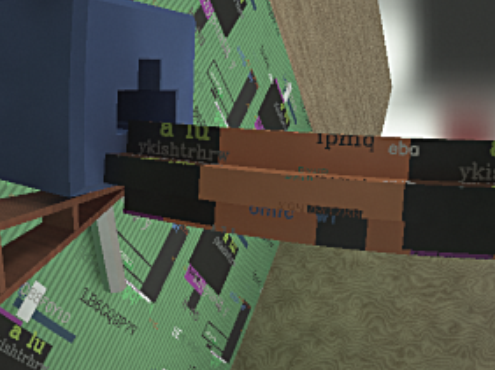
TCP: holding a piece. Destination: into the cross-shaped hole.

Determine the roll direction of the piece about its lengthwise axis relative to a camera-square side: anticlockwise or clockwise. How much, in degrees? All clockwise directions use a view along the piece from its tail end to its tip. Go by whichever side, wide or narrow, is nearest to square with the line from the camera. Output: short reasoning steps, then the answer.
Across its tip, its midline runs from [131, 211] to [136, 120]
Square to the camera, that would run from [128, 212] to [139, 120]
So it's rolled about 7° anticlockwise
=> Anticlockwise, 7 degrees

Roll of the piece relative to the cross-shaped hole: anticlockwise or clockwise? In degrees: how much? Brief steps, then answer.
Across its tip, its midline runs from [131, 211] to [136, 120]
Matched to the cross-shaped hole, that would run from [134, 211] to [133, 120]
So it's rolled about 6° clockwise
=> Clockwise, 6 degrees

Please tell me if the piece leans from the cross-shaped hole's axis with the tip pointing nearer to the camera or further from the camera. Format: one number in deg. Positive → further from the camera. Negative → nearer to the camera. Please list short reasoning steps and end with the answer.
Tip at [133, 166]
50 mm back along its center line: [389, 193]
If it were straight, that would be at [388, 194]
The difference has a component of 0.6 px further from the camera
At about 0.86 px/mm, that's 0.6 / 0.86 = 0.7 mm
Its tail end leans asin(0.7 / 50) = 1° that way, so its tip points nearer to the camera
=> -1

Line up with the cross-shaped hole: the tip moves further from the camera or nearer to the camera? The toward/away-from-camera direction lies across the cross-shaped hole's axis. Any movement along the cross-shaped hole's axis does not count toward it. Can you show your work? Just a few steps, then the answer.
Tip at [133, 166], cross-shaped hole at [149, 110]
Gap along the axis ≈ 0.3 mm
Pushed straight in, it lands at [132, 166]
Its miss has a component of 11.8 px nearer to the camera
Scale that way ≈ 2.84 px/mm
Offset = 11.8 / 2.84 = 4.2 mm
=> Further
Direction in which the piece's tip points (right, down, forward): [-0.93, -0.02, 0.37]
